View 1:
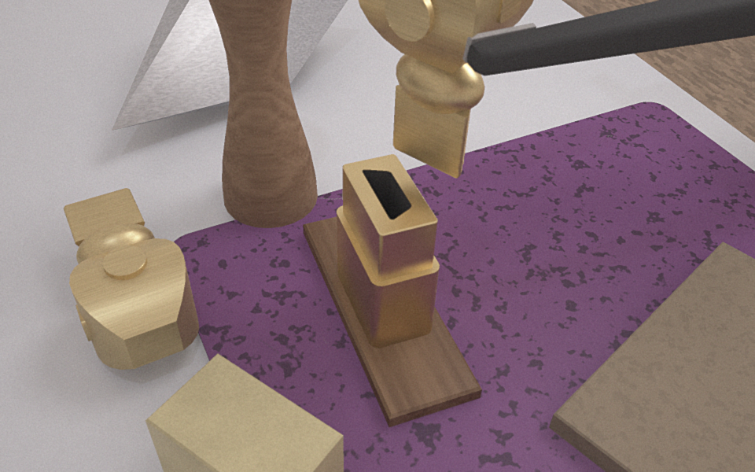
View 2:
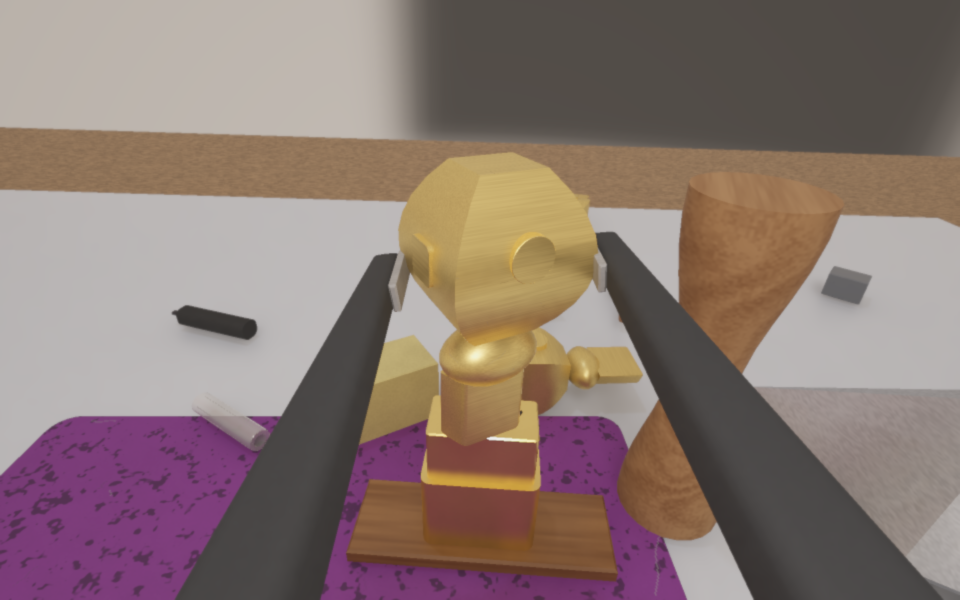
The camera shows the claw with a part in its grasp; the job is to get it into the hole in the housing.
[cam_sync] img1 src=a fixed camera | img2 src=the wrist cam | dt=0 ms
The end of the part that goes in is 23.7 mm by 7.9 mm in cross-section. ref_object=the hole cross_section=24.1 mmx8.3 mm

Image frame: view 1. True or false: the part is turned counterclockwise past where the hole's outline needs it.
True

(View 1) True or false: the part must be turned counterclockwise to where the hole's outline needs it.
False

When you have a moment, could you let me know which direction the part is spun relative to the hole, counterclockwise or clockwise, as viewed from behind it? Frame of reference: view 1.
Counterclockwise

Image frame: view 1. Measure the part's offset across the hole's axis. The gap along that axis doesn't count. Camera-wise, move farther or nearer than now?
Nearer

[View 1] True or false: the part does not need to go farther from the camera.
True

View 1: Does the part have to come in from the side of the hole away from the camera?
Yes

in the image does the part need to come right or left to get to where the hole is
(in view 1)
left

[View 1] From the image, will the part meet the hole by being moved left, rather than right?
Yes

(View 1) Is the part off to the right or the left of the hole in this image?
The right
